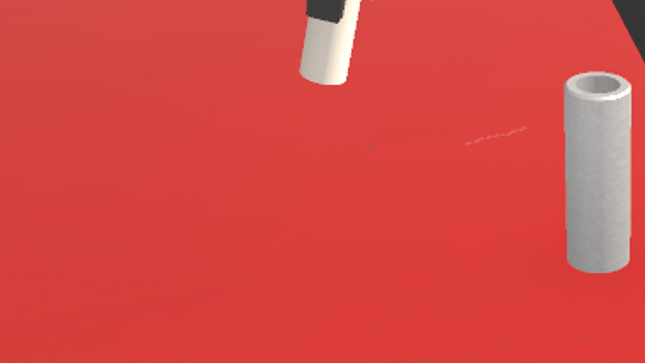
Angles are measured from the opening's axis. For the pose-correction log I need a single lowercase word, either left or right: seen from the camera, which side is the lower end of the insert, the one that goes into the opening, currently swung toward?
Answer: left
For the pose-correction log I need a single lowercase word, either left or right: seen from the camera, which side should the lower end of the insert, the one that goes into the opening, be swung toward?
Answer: right
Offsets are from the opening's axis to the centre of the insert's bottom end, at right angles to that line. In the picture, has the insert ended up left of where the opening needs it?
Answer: Yes
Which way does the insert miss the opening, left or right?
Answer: left
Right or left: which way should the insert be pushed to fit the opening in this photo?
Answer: It should be pushed to the right.
